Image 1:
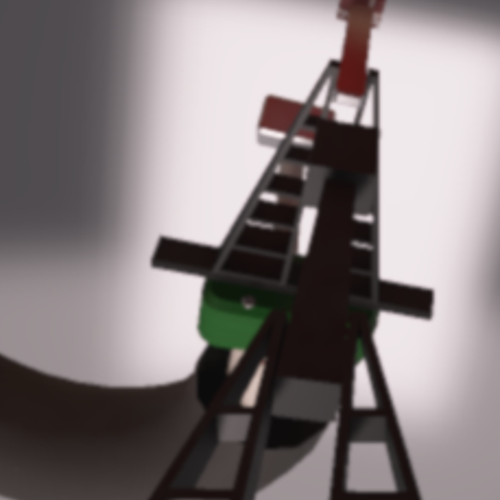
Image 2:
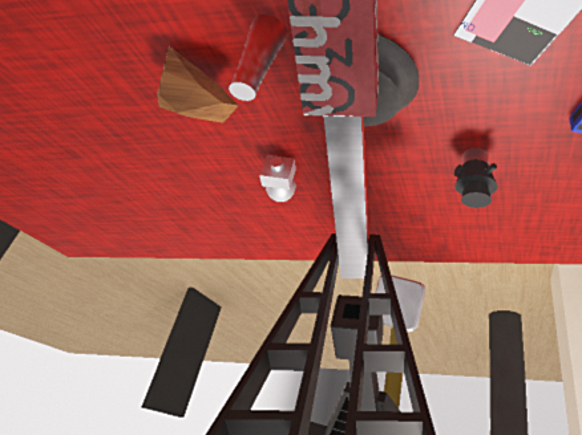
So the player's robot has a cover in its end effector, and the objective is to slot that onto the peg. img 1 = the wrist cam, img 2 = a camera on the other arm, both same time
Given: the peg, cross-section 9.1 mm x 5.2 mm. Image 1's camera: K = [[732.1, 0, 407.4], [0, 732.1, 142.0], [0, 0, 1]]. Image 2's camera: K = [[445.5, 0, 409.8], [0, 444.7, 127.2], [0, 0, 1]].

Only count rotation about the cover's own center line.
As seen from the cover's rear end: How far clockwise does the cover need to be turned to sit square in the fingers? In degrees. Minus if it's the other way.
-9.2

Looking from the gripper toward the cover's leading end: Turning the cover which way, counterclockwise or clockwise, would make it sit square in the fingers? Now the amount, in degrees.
9.2° counterclockwise

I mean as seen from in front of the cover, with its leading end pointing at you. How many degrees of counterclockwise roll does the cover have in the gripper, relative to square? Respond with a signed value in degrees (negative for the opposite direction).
+9.2
